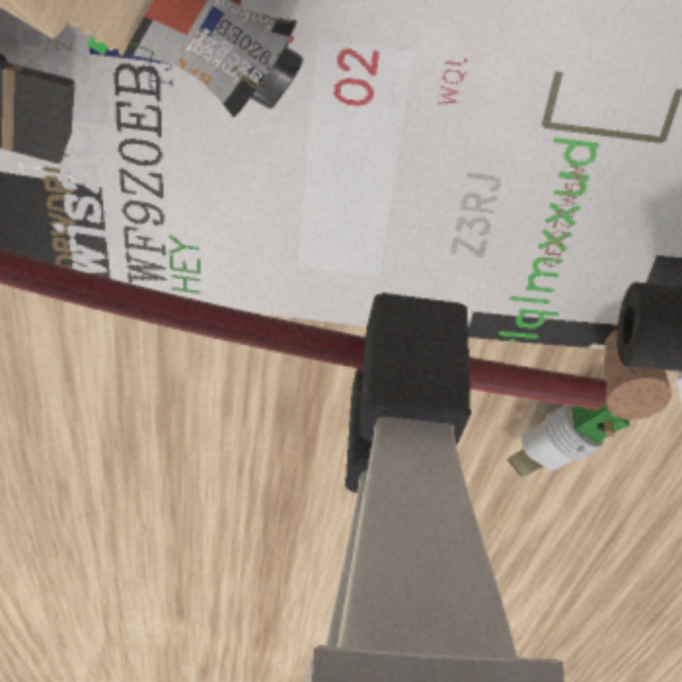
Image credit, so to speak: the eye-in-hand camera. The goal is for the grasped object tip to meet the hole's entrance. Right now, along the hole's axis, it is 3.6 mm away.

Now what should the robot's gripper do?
Swing the grasped object's rear end 3° toward the bottom of the picture and 11° to the far side, pivoting on its leading end. Shift the grasped object 10.5 mm toward the top of the picture and 2.4 mm to the far side. Then guide it straight in.
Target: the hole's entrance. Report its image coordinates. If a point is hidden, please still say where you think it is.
[628, 323]
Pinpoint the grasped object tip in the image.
[600, 394]
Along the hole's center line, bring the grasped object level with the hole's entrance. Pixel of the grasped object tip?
[624, 396]
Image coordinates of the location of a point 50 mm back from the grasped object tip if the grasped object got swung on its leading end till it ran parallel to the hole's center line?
[246, 348]
